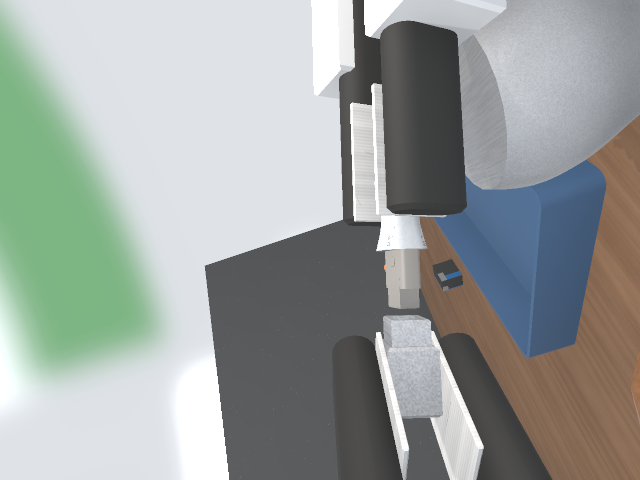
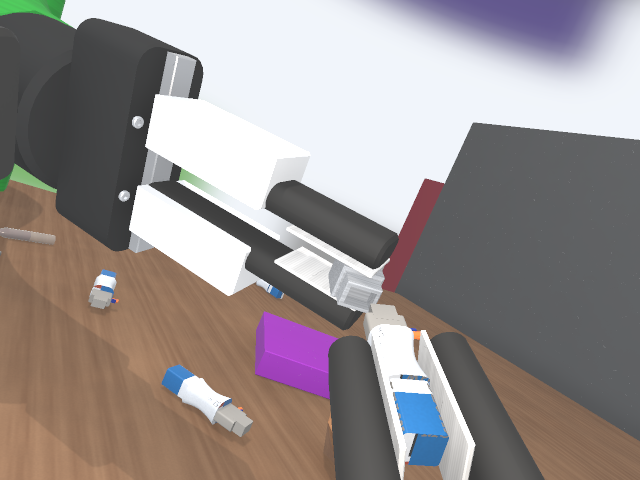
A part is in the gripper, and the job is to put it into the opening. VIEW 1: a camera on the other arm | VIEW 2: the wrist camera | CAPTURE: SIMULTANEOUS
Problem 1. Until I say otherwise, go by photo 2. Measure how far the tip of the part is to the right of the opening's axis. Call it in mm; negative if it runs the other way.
6
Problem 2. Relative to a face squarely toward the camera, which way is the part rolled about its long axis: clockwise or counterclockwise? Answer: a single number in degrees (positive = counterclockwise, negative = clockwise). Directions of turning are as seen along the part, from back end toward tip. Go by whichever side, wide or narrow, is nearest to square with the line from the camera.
-25.0
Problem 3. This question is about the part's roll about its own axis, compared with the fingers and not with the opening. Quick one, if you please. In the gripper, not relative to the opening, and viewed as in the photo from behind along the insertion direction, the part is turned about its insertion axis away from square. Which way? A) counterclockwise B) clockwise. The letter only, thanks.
B
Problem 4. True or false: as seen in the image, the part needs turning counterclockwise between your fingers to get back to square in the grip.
True
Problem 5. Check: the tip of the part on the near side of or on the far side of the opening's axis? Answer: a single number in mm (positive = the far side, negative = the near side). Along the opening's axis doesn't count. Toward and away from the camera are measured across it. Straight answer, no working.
6
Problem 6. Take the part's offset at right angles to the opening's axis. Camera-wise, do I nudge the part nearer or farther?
nearer
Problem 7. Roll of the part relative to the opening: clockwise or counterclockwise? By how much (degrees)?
counterclockwise, 12.5°
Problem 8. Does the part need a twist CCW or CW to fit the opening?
It needs a 12.5° twist CW.
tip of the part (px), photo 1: (403, 307)
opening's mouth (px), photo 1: (405, 317)
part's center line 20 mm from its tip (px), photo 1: (400, 238)
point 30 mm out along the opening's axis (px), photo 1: (400, 207)
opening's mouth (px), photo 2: (360, 298)
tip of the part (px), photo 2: (380, 311)
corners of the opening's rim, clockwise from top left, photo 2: (351, 286), (377, 294), (368, 310), (343, 302)
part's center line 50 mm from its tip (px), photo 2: (417, 434)
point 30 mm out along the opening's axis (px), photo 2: (373, 358)
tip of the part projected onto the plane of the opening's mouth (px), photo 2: (379, 307)
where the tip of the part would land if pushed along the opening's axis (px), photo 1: (404, 314)
